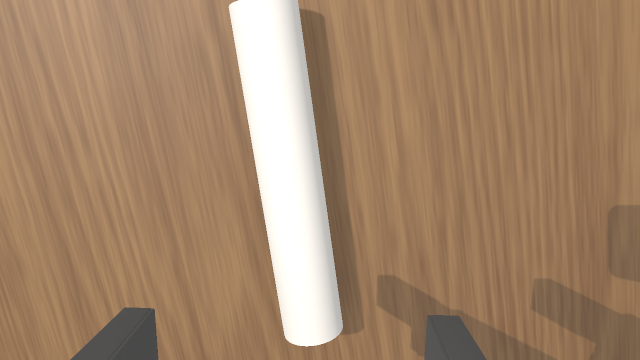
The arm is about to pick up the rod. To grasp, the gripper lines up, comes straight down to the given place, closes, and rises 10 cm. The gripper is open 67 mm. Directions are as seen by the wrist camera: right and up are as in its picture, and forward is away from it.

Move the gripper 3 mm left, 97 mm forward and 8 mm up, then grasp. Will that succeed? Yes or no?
No
